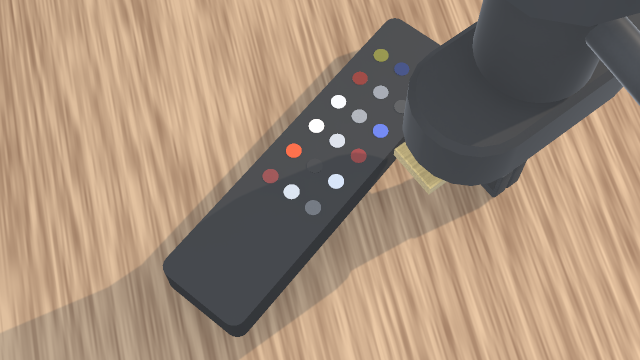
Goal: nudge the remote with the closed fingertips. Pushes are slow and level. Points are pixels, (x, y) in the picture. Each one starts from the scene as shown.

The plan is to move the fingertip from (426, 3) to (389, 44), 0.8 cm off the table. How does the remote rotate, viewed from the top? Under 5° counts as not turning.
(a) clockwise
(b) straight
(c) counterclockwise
b

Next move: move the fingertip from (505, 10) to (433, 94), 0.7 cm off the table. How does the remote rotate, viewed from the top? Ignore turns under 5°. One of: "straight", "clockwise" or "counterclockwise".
straight

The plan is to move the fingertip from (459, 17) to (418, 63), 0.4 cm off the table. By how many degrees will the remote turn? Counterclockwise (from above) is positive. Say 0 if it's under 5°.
0

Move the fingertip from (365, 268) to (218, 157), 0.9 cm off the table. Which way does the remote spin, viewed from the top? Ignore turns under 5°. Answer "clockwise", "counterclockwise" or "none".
clockwise

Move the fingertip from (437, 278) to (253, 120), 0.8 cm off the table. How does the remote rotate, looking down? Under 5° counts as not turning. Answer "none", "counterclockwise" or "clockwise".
clockwise

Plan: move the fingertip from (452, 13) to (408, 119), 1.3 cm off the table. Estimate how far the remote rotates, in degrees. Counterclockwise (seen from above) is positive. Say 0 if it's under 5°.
-14
